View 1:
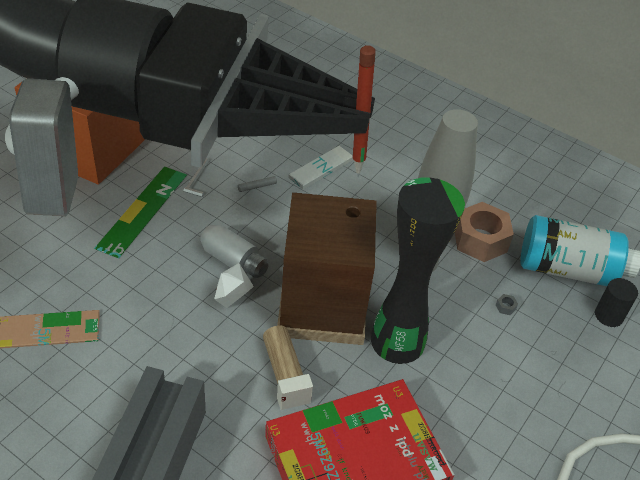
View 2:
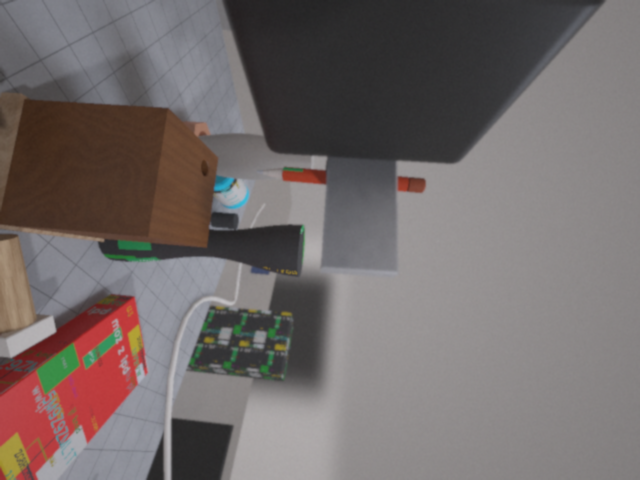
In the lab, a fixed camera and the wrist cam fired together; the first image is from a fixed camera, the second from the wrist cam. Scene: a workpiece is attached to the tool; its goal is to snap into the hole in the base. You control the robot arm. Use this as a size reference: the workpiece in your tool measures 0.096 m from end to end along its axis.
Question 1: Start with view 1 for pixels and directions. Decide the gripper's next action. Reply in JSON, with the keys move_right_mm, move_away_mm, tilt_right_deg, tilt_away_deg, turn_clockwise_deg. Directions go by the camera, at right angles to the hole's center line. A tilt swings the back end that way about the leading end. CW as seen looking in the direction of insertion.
{"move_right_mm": 0.1, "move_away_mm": 0.0, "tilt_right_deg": 3, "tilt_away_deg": 2, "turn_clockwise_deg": 0}
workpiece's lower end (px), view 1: [357, 177]
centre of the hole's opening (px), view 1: [352, 211]
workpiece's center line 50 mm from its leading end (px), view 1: [362, 115]
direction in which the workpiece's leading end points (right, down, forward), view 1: [-0.02, 0.66, 0.75]
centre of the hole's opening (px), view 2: [205, 168]
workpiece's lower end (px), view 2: [256, 171]
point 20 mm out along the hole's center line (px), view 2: [238, 170]
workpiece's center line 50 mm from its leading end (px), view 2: [341, 178]
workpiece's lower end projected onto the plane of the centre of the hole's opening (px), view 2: [205, 167]
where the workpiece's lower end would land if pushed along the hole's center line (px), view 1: [352, 211]
